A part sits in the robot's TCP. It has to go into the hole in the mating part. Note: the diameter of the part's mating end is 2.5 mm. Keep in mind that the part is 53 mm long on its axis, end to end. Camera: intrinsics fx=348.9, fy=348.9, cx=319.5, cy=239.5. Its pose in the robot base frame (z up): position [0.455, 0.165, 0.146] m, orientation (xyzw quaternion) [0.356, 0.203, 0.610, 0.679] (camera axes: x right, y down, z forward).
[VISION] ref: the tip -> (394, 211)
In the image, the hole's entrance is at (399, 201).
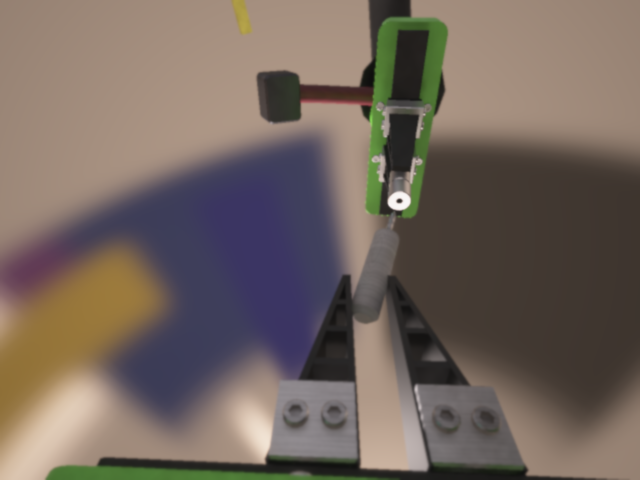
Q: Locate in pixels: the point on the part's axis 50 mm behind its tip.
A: (365, 309)

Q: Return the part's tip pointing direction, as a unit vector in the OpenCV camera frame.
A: [0.33, -0.70, 0.64]

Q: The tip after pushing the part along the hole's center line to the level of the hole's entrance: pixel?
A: (395, 196)

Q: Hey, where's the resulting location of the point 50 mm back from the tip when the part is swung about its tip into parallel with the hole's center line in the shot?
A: (390, 303)

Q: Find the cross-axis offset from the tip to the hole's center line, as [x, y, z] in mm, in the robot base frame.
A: [-0.2, 1.8, 2.4]

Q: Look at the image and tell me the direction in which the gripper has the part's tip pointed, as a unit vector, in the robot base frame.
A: [0.99, 0.17, -0.03]

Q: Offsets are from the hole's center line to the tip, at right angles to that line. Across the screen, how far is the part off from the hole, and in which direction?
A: 2 mm to the left

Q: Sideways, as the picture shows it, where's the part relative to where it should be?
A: Too far left

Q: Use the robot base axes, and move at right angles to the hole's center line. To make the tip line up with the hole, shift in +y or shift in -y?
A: +y

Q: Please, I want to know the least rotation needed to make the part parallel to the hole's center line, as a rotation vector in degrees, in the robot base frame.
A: [1, -5, -10]

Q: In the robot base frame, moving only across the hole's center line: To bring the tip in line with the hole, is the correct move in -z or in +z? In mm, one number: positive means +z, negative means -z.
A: +2

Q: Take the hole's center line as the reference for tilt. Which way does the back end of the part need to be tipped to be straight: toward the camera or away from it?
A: The back end needs to be tipped toward the camera.

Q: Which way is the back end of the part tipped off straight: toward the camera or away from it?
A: The back end is tipped away from the camera.

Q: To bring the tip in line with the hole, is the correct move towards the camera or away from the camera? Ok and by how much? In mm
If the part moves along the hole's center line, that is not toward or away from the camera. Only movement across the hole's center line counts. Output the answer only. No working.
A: Away, 2 mm

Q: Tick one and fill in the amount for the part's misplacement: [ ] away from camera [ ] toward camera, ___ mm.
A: Toward camera, 2 mm

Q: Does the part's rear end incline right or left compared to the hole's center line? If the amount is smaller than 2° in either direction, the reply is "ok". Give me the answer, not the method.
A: Left

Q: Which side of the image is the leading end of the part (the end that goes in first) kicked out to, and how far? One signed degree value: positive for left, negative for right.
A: -9°
